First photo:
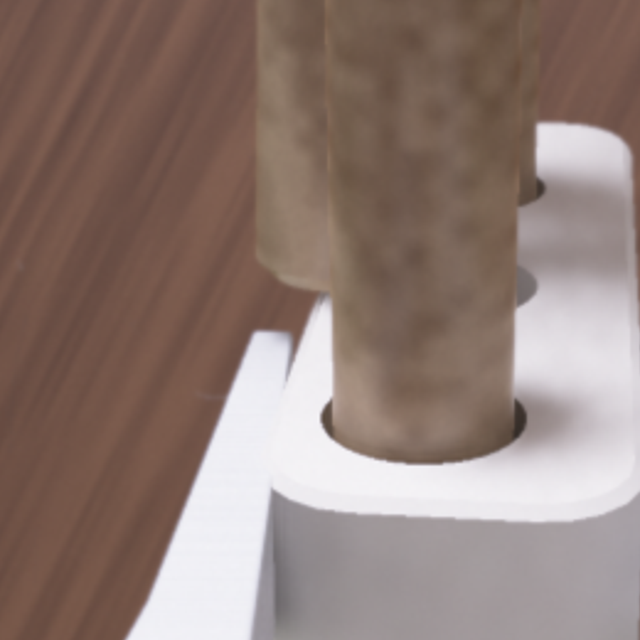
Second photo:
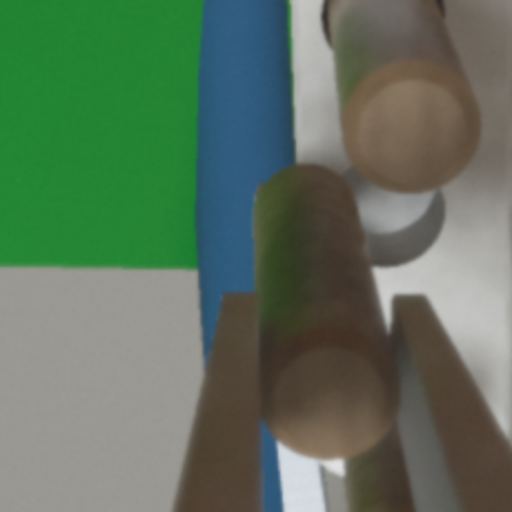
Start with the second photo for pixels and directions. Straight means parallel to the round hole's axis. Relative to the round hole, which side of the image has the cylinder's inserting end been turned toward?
Left

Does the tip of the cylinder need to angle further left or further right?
Further right

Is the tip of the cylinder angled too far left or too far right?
Too far left

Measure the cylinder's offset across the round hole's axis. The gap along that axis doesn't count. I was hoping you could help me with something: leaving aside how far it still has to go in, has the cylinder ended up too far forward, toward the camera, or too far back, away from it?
forward

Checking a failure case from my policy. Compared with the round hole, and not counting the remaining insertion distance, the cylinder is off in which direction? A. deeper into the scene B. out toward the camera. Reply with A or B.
B

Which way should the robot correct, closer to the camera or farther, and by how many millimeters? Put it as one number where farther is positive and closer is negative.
+1.7 mm

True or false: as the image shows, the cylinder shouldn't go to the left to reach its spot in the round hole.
True

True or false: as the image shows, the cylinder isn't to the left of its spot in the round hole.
False

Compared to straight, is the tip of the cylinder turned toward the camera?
No
